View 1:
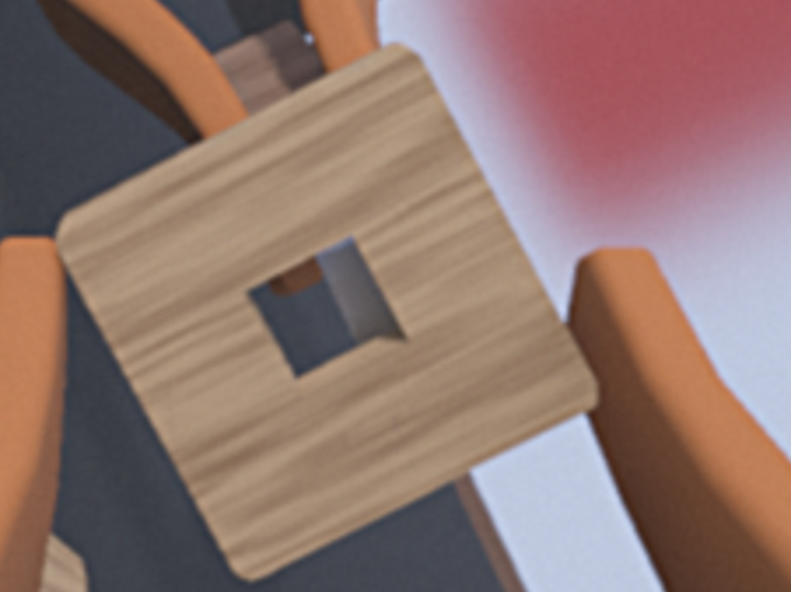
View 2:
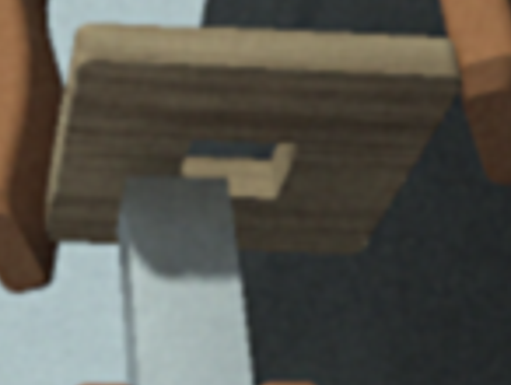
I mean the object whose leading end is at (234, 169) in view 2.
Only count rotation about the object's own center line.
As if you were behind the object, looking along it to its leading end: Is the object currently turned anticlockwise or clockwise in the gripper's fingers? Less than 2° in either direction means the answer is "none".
anticlockwise
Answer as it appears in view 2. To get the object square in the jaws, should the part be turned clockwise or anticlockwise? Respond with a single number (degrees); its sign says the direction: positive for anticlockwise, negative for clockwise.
+29
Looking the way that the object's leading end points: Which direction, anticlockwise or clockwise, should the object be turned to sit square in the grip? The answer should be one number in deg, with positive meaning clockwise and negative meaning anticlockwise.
+29
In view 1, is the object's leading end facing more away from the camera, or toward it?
away
